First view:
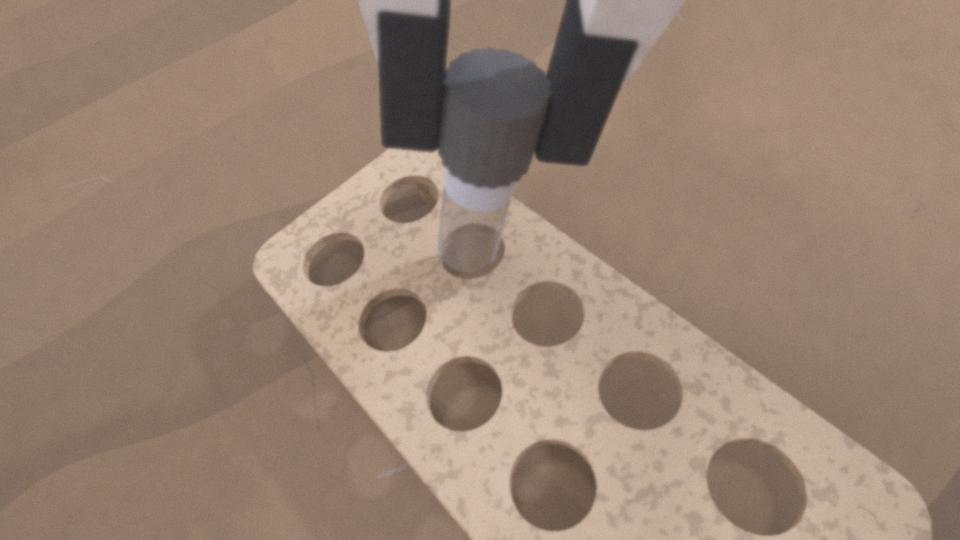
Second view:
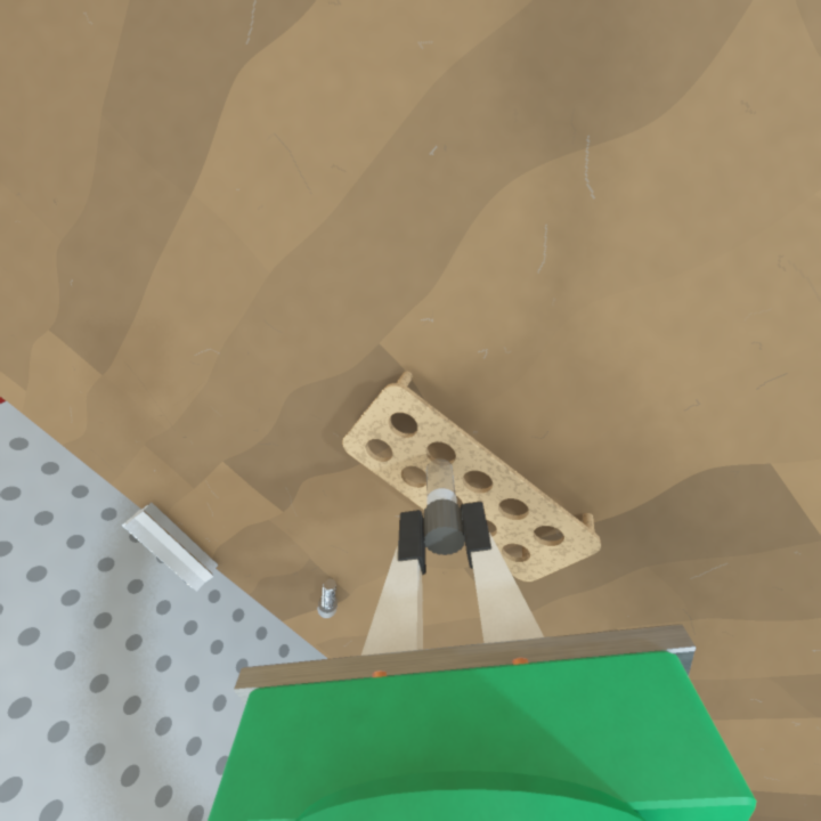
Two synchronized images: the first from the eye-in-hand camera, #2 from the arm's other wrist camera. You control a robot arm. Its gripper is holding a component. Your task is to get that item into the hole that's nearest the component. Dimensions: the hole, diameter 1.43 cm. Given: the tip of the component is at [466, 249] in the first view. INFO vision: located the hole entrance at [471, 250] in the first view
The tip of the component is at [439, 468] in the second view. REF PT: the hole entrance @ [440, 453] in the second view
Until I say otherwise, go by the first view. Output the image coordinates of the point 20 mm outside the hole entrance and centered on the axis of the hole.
[452, 190]
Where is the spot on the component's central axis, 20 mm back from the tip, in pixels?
[479, 183]
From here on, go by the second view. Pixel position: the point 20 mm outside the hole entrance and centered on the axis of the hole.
[429, 483]
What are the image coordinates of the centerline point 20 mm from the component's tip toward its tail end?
[441, 499]
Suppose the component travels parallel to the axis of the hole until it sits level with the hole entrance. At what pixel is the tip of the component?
[442, 460]
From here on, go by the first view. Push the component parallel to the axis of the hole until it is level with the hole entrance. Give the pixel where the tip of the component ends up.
[471, 264]
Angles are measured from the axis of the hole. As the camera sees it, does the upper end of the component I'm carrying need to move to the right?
No
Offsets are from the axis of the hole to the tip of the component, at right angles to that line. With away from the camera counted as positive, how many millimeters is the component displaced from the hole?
-3.5 mm
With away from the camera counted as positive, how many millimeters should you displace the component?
3.5 mm
